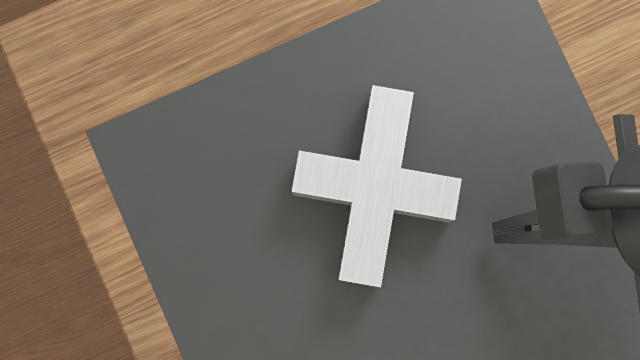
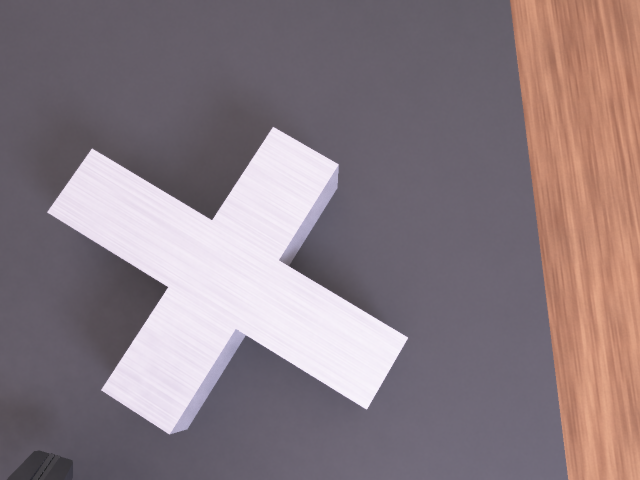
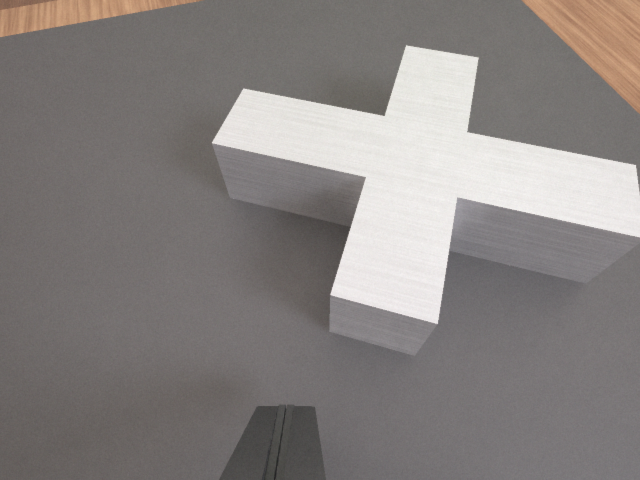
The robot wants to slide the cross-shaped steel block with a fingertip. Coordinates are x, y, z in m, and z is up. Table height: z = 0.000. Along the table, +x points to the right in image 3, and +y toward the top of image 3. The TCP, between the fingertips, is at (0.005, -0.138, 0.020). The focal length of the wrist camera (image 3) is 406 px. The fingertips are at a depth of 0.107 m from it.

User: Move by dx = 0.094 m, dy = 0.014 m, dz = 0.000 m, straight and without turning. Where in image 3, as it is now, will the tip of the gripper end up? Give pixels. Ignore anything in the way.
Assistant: (624, 362)

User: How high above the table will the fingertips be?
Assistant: 0.020 m

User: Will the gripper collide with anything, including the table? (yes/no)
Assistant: no
